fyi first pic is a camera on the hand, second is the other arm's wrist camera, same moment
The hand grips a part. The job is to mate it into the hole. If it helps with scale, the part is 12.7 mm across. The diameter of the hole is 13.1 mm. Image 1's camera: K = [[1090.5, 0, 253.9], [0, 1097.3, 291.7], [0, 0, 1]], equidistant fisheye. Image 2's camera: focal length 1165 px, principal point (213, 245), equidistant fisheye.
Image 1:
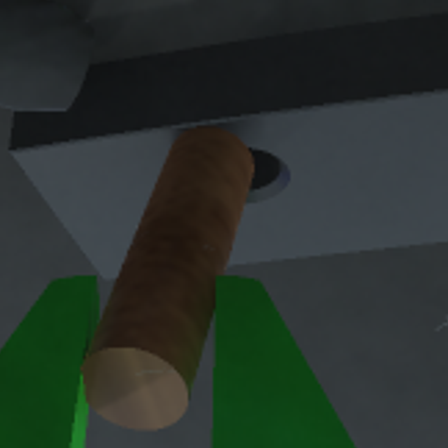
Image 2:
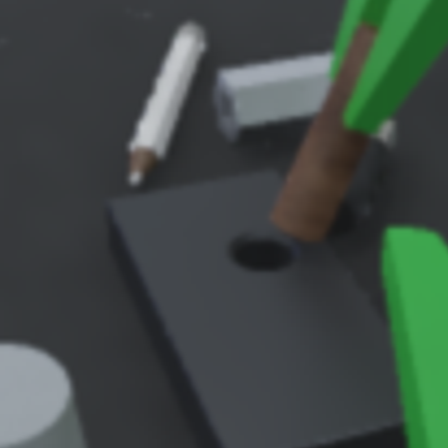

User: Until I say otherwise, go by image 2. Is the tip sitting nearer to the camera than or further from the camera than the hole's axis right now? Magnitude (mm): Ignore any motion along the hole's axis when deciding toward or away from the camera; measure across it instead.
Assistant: 5.0 mm further
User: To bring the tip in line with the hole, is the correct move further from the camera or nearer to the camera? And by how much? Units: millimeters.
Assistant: 5.0 mm nearer
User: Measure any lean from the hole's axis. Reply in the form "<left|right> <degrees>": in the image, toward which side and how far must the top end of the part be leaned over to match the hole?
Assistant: left 22.3
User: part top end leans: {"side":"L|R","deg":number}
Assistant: {"side":"R","deg":22.3}
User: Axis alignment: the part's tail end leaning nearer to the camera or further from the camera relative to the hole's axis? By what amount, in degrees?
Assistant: 13.7° further
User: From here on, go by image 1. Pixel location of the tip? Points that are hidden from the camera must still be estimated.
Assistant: (210, 164)
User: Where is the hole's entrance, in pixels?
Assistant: (238, 176)
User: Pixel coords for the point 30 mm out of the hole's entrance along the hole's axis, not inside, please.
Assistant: (238, 359)
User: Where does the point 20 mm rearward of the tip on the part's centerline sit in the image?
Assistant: (182, 245)
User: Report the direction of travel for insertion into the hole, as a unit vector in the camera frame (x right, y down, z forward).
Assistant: [-0.01, -0.89, 0.45]
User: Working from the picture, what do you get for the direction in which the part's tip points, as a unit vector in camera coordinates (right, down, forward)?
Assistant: [0.15, -0.62, 0.77]
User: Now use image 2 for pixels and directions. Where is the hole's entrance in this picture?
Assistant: (263, 250)
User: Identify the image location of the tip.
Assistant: (296, 227)
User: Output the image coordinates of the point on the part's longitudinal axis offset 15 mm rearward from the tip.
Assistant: (324, 168)
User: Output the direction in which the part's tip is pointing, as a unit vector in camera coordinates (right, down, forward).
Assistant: [-0.38, 0.85, 0.36]
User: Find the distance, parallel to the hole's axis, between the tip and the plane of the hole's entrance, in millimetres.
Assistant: 2.9 mm
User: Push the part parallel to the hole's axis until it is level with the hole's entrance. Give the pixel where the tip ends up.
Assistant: (296, 238)
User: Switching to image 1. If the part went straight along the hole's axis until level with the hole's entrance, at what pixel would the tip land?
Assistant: (211, 147)
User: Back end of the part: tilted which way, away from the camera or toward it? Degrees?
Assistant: Toward the camera, 24.2°
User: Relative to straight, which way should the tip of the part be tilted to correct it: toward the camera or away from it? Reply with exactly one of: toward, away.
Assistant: toward
